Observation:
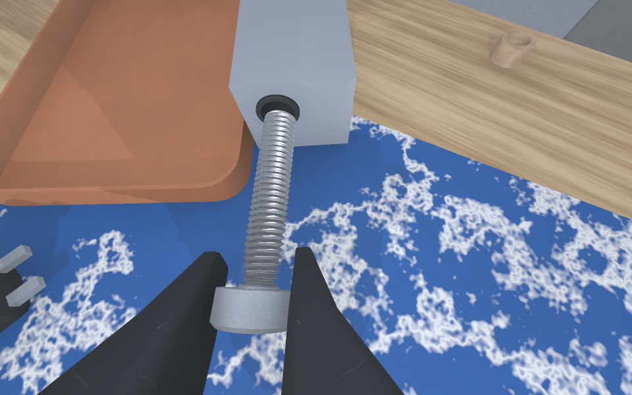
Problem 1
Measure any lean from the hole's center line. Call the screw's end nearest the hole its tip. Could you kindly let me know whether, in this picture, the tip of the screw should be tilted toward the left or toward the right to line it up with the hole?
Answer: The tip should be tilted toward the left.
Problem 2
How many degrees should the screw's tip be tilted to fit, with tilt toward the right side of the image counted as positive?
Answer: -5°
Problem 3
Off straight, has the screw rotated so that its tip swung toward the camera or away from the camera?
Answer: Toward the camera
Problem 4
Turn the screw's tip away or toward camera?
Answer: away
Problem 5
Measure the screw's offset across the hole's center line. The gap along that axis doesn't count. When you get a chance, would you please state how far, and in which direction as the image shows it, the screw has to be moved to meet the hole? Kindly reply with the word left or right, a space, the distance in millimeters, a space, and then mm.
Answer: left 1 mm
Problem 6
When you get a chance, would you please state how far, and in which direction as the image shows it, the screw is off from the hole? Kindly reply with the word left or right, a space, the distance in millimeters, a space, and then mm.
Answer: right 1 mm
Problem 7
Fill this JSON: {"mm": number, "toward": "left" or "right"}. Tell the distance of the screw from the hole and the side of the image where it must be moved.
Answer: {"mm": 1, "toward": "left"}
